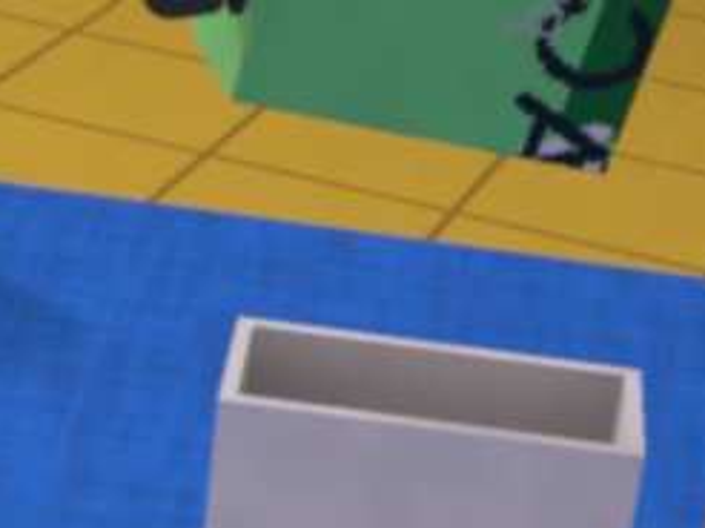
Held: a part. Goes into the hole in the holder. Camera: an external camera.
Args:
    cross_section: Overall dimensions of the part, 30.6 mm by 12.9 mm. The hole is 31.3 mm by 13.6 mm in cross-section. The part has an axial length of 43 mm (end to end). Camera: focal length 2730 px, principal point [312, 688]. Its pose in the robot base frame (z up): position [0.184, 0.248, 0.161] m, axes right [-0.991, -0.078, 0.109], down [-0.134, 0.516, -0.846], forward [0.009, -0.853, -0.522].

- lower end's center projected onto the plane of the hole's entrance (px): [360, 392]

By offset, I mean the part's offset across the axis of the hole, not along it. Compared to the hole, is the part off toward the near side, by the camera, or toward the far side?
Toward the near side, 3.5 mm.

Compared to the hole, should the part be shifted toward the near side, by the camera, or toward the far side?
Toward the far side, 3.5 mm.
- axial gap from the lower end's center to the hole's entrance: 24.2 mm
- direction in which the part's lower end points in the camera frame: [-0.30, 0.81, 0.51]

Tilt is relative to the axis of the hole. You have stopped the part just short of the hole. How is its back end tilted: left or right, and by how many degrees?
Right, 11°

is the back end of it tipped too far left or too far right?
right
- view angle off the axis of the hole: 65 degrees

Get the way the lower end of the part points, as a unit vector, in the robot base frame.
[0.19, 0.01, -0.98]
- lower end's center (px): [397, 103]
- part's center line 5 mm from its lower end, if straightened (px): [406, 39]
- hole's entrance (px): [435, 384]

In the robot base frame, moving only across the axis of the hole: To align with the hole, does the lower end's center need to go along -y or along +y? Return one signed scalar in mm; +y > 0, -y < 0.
-3.4

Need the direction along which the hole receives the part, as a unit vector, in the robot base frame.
[0.00, 0.00, -1.00]

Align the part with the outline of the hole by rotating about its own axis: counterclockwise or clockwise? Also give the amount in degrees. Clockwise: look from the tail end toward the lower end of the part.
clockwise, 20 degrees

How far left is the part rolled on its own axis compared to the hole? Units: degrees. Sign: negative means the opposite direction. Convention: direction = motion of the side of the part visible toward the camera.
-20

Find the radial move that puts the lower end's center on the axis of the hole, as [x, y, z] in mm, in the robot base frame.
[-6.0, -3.4, 0.0]
